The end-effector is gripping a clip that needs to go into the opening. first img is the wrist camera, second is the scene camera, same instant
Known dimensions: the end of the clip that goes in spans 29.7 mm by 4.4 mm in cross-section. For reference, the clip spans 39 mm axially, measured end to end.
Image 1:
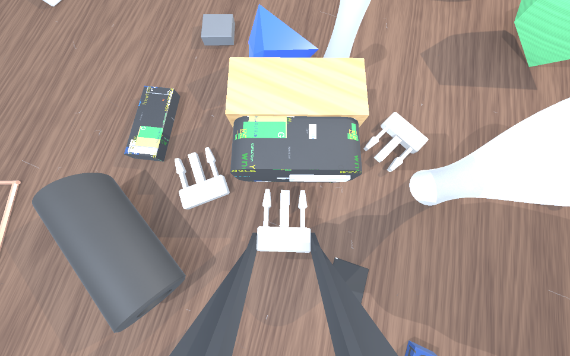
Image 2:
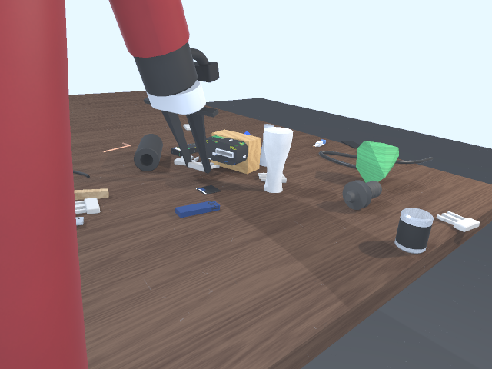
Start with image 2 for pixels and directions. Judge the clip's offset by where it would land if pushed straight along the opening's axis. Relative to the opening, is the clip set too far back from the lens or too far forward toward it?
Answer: Too far back from the lens, 26.8 mm.
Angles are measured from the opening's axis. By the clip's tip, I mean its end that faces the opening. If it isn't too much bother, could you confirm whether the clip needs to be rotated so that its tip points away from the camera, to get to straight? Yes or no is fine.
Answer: No
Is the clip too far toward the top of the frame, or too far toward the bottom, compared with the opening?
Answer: Too far toward the bottom
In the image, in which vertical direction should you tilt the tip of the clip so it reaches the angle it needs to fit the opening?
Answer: Up
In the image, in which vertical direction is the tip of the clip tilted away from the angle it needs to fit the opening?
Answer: Down
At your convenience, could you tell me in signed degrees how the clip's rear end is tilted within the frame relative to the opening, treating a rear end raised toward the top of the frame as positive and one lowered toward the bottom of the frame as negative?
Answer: +6°
